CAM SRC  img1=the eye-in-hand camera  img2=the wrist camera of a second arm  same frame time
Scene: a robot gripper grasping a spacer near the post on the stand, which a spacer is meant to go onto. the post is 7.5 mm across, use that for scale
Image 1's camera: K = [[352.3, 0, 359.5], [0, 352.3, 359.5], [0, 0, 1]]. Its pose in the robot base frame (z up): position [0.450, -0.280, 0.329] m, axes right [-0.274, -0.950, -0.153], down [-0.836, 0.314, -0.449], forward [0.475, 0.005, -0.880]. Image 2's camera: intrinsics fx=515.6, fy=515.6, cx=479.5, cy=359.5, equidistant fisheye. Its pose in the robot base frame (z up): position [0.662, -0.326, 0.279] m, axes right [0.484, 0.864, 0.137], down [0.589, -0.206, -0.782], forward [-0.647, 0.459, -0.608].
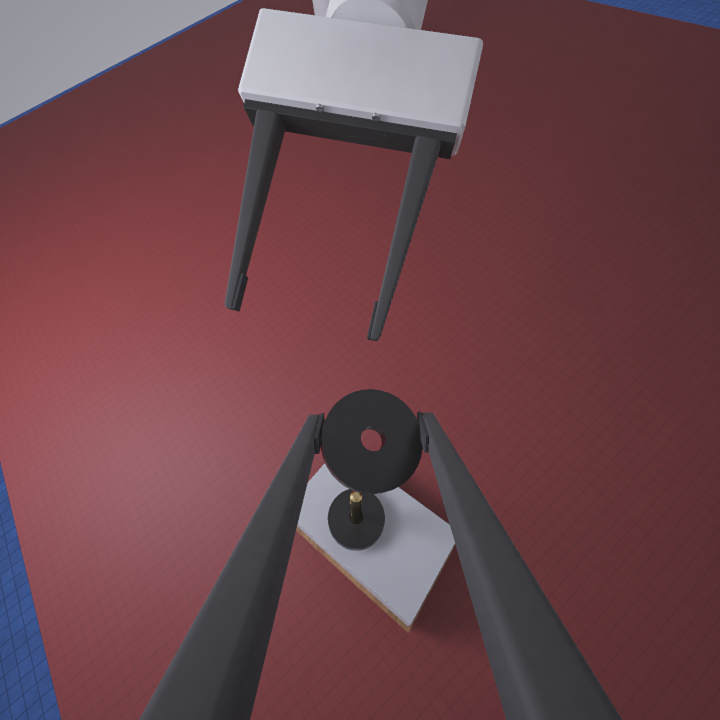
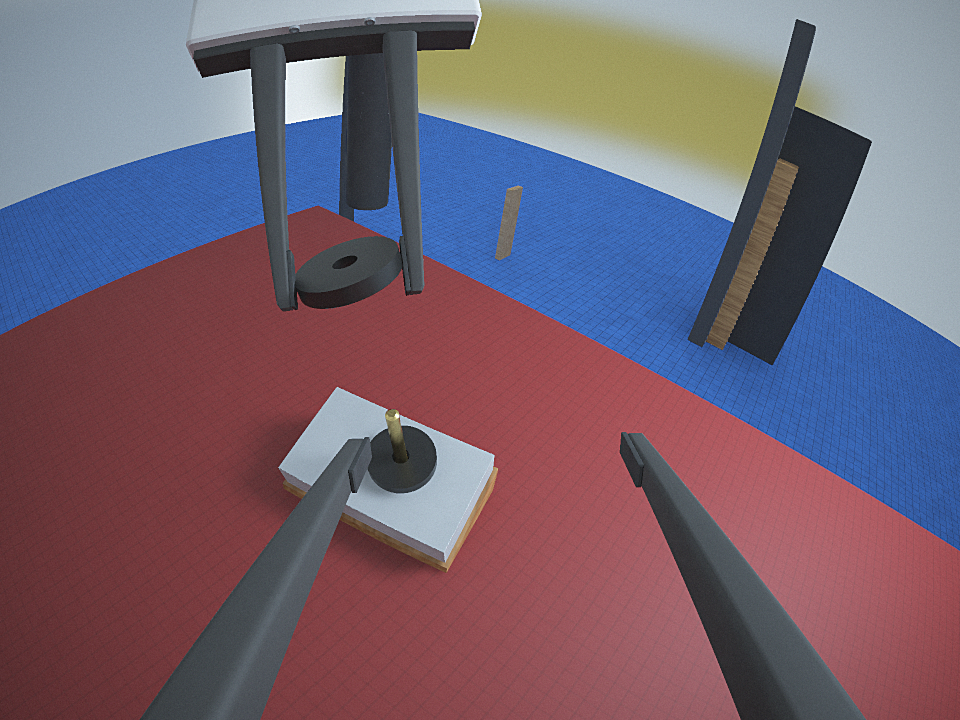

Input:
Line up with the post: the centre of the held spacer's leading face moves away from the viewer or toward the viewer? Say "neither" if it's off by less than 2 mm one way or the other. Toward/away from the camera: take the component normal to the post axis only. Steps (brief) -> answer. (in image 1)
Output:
Image 1: leading end at (369, 441), post at (356, 495)
Image 2: leading end at (350, 278), post at (391, 413)
Let g be the gap along the axis, d the offset away from image 1's camera, and s the offset to the right in image 1
s ≈ 6.3 mm
In image 1 it looks 21.8 mm out along the axis: 0.31 g + 0.95 d - 0.04 s = 21.8
In image 2 it looks 54.7 mm out along the axis: 0.55 g - 0.84 d + 0.06 s = 54.7
Solving: g = 89.6 mm, d = -6.0 mm
So: away
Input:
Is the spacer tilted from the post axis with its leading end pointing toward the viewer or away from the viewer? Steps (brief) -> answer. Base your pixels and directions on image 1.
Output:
Leading end at (369, 441)
10 mm back along its center line: (374, 437)
If it were straight, that would be at (370, 430)
The difference has a component of 5.9 px toward the viewer
At about 2.21 px/mm, that's 5.9 / 2.21 = 2.7 mm
Its tail end leans asin(2.7 / 10) = 16° that way, so its leading end points away from the viewer
So: away
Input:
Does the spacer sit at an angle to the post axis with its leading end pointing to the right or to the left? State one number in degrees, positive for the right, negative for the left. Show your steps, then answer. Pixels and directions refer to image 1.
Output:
Leading end at (369, 441)
10 mm back along its center line: (374, 437)
If it were straight, that would be at (370, 430)
The difference has a component of 4.2 px to the right
At about 2.44 px/mm, that's 4.2 / 2.44 = 1.7 mm
Its tail end leans asin(1.7 / 10) = 10° that way, so its leading end points to the left
So: -10
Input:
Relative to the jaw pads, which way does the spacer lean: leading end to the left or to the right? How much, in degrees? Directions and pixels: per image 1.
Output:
left, 12°
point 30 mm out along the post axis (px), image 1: (356, 478)
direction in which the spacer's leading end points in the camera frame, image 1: [-0.17, 0.39, 0.91]
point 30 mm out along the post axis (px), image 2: (384, 379)
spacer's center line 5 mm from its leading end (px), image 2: (346, 267)
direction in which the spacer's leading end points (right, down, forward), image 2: [0.19, 0.77, 0.61]
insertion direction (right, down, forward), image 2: [-0.03, 0.62, 0.79]
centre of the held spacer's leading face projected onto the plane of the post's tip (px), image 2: (378, 405)
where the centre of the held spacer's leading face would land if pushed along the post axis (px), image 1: (365, 505)
